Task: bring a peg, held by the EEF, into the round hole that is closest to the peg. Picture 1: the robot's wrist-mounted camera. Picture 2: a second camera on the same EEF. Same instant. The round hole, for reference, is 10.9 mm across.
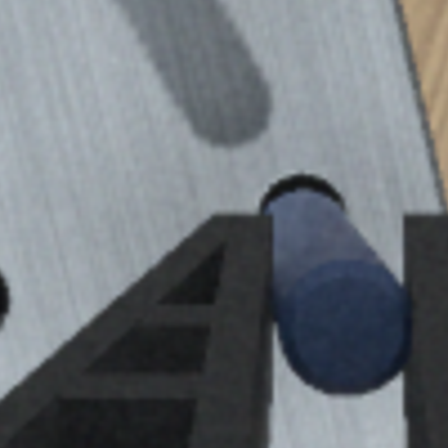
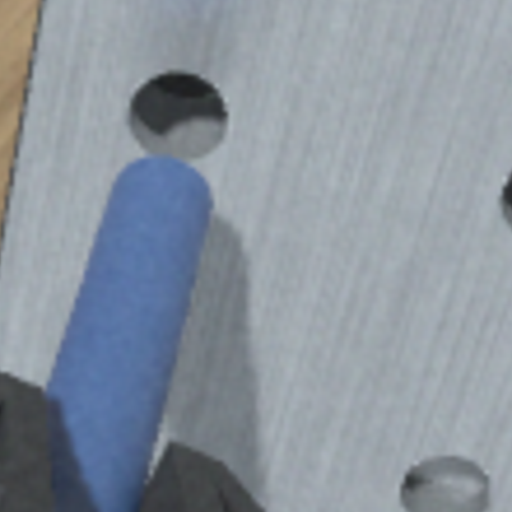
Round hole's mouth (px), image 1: (302, 219)
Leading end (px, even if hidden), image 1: (303, 237)
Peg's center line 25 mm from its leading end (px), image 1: (315, 262)
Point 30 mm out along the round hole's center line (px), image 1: (306, 252)
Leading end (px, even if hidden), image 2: (163, 195)
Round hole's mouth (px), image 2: (177, 119)
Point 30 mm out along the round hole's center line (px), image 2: (147, 262)
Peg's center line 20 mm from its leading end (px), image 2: (133, 301)
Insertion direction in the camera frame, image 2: [0.14, -0.58, 0.81]
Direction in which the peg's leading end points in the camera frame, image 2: [0.18, -0.58, 0.80]
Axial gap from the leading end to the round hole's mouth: 16.8 mm
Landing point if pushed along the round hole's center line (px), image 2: (178, 119)
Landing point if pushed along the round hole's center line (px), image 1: (300, 219)

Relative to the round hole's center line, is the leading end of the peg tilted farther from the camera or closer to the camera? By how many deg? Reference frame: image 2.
0.9° closer

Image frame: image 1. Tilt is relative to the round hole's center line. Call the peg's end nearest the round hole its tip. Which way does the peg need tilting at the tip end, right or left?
Right

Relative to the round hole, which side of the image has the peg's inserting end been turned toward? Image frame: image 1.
Left
